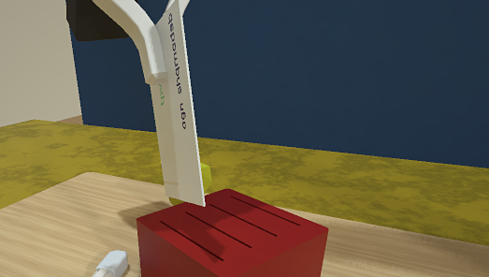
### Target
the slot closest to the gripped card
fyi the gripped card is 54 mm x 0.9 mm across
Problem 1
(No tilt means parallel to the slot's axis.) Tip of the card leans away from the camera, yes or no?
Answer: No
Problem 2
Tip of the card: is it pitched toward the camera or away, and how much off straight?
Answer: Toward, 15°
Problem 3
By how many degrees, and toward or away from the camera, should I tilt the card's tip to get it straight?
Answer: 15 degrees, away from the camera.
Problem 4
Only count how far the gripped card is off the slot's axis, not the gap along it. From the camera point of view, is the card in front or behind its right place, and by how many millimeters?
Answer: Behind, 3.2 mm
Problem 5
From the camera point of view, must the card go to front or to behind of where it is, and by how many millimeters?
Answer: To front, 3.2 mm
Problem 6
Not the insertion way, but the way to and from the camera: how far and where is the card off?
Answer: 3.2 mm too far from the camera
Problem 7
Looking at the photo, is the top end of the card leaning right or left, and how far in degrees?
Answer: Left, 6°
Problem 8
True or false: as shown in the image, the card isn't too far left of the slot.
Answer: False
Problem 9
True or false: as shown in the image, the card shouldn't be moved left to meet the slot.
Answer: True
